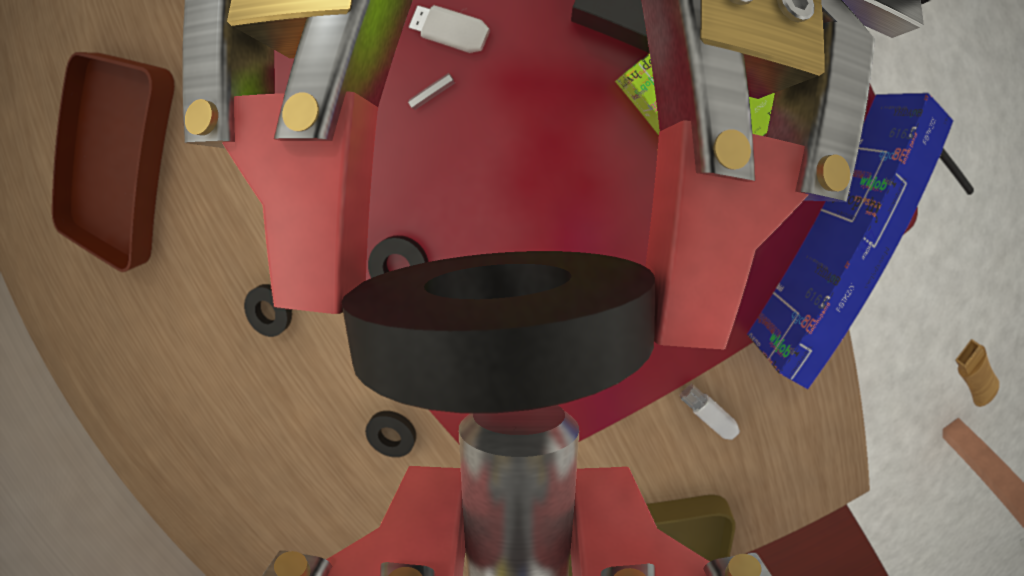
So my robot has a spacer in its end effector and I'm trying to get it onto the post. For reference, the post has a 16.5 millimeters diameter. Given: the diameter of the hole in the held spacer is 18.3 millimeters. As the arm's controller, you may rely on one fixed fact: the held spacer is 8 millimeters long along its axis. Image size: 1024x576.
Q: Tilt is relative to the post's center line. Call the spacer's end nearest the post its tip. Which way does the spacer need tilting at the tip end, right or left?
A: Left
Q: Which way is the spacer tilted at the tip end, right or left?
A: Right
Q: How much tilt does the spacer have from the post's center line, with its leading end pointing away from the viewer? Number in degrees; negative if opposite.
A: 4
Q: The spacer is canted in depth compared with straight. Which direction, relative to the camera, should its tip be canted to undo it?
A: Toward the camera
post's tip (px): (519, 414)
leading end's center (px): (502, 341)
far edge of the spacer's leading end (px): (503, 301)
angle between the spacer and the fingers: 10°
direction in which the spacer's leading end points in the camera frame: [0.07, 0.97, 0.24]
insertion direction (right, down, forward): [0.01, 0.98, 0.17]
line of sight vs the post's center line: 65°
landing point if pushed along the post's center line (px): (503, 414)
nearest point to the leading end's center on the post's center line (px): (519, 340)
